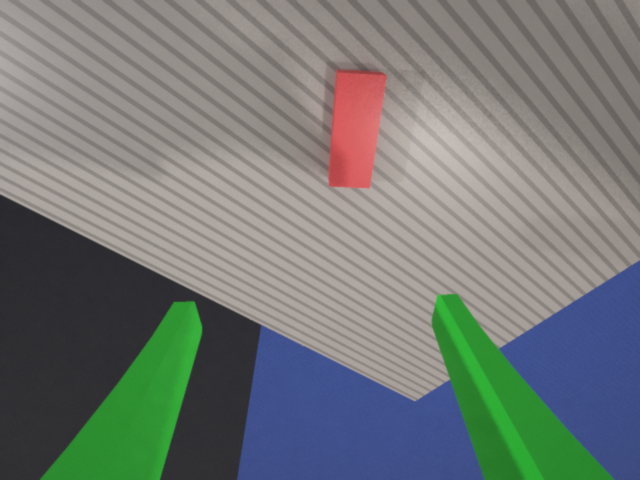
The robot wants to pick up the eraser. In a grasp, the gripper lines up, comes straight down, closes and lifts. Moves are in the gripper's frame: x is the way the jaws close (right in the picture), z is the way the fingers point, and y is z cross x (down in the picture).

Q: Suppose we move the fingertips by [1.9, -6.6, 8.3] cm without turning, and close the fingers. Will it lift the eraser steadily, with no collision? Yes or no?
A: Yes
